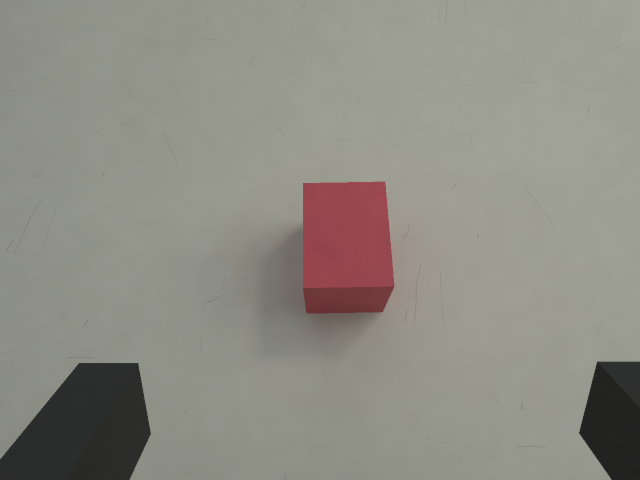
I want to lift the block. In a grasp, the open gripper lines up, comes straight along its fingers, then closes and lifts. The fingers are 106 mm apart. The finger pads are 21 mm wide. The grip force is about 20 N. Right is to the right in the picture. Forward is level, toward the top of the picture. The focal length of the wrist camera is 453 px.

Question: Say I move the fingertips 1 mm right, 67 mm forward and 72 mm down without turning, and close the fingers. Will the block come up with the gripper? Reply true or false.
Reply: true

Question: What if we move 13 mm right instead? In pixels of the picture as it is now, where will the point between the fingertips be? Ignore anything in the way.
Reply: (419, 397)

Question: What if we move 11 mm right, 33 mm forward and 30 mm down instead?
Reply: (385, 301)

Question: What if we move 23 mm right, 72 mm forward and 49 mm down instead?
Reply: (404, 220)

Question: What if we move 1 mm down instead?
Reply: (364, 397)

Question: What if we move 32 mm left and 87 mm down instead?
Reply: (270, 416)

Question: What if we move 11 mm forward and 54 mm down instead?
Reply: (351, 378)

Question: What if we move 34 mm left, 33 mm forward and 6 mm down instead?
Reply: (238, 274)

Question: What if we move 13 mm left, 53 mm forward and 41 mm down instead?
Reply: (314, 256)
